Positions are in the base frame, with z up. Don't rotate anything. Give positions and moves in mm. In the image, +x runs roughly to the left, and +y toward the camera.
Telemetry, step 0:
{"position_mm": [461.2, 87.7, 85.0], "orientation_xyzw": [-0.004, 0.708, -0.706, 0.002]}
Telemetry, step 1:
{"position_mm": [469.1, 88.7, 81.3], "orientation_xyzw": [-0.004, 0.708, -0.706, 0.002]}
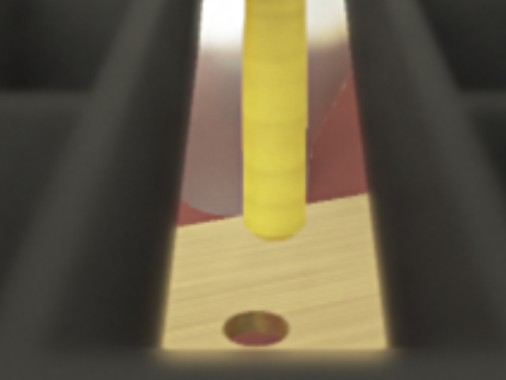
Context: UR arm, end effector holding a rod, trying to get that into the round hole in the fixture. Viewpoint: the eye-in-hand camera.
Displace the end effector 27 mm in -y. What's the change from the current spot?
[0.0, -27.0, 0.0]
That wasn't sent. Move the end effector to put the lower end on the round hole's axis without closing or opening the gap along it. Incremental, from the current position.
[2.0, 1.6, 0.0]
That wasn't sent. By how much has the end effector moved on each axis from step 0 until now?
[7.9, 1.0, -3.7]
